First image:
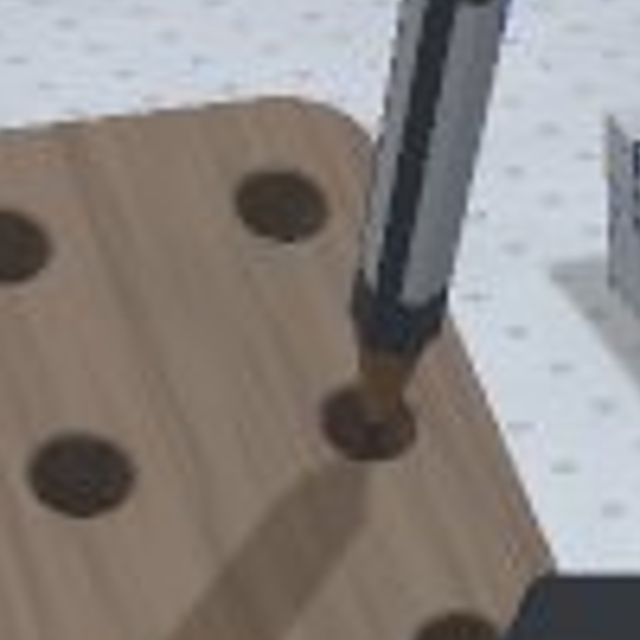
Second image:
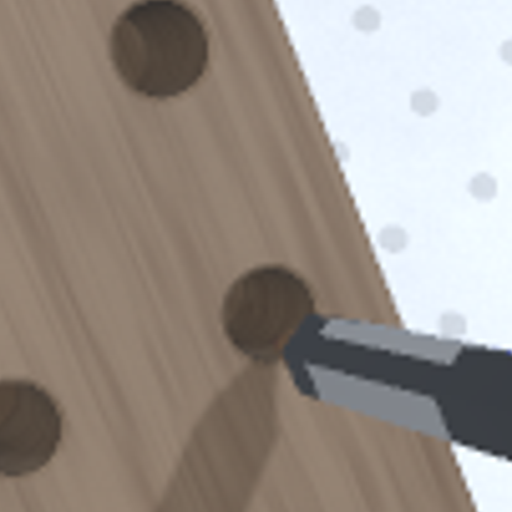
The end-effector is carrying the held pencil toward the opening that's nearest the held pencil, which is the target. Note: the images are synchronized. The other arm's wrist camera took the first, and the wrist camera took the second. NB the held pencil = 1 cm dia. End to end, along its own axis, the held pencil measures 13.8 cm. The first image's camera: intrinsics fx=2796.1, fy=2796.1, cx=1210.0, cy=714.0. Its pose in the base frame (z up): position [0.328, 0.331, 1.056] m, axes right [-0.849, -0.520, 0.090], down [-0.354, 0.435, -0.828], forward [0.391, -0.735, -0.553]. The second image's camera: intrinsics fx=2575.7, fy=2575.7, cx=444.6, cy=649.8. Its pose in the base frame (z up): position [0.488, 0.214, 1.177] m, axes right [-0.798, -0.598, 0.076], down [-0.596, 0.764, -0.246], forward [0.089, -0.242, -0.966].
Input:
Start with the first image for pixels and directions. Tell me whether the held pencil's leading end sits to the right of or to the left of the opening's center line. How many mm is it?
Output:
Right, 0.5 mm

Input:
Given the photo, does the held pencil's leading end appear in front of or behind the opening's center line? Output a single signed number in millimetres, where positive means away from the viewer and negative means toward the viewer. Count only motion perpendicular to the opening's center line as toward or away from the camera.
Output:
-3.2

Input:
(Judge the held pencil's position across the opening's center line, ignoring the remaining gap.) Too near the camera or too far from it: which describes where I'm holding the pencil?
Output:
Too near the camera.

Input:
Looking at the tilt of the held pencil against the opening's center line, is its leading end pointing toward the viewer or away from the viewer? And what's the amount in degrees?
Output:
Toward, 2°

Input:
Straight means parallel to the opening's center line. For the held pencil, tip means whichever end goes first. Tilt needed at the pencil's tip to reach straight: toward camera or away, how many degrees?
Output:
Away, 2°
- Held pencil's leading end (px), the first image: [371, 442]
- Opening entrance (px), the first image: [370, 420]
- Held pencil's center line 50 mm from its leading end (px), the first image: [425, 162]
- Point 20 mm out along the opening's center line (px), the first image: [386, 319]
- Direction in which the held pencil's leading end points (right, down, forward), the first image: [-0.35, 0.50, 0.79]
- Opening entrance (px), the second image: [272, 316]
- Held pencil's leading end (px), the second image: [275, 343]
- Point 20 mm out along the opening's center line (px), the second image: [311, 330]
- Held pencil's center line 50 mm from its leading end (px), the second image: [395, 374]
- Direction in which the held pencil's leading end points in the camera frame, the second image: [-0.30, -0.17, 0.94]
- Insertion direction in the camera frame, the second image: [-0.28, -0.20, 0.94]
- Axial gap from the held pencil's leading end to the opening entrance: 0.2 mm
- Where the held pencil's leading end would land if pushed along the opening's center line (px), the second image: [275, 343]
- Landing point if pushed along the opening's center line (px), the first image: [371, 442]

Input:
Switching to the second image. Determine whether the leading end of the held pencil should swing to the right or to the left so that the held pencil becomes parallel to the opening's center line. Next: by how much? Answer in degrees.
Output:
Right, 1°

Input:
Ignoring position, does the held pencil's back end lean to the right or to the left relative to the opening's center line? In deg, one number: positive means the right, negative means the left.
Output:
1
